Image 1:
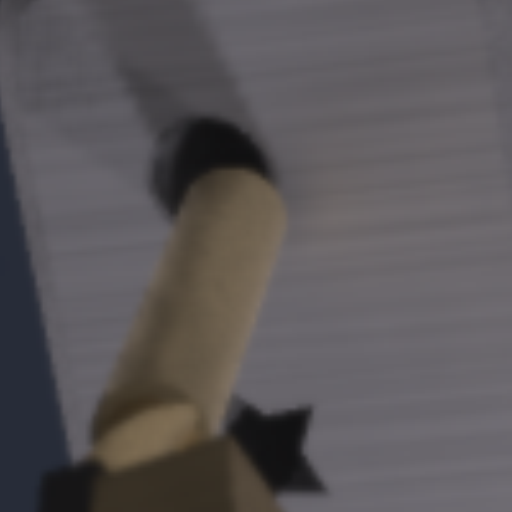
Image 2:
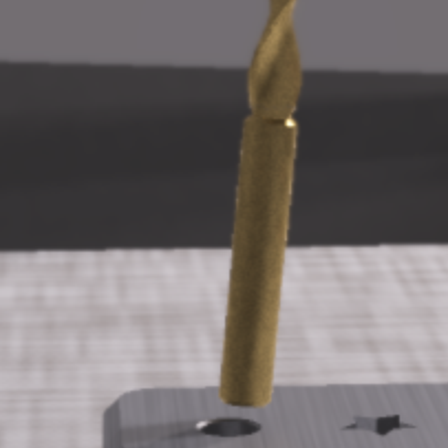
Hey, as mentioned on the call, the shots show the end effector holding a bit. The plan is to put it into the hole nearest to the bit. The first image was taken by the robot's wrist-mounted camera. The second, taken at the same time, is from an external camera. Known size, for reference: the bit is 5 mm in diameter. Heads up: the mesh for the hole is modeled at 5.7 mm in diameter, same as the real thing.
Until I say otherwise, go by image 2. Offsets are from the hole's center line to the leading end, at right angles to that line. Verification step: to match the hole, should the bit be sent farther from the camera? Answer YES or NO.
NO
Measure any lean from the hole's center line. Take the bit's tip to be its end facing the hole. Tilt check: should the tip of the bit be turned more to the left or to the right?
right
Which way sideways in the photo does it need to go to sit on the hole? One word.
left
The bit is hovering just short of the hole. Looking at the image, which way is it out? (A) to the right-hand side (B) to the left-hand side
A
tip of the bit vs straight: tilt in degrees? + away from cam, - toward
-7°
